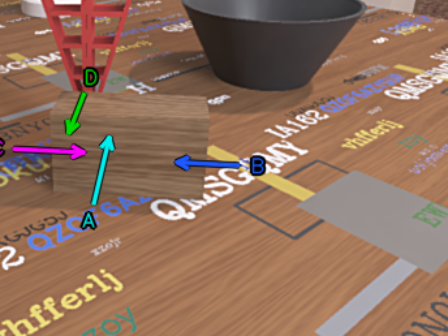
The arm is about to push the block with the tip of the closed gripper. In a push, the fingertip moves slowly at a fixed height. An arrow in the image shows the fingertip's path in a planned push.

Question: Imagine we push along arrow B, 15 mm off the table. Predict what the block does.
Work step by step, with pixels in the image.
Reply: The push goes from (238, 165) to (177, 162).
In the image, it goes mostly left.
The center of mass is at (130, 144). Projected to the push's height, it's at (129, 158).
The push's line passes through the center of mass.
Pushing left, through the center of mass, slides it with almost no turn.
Answer: It slides along with almost no turn.
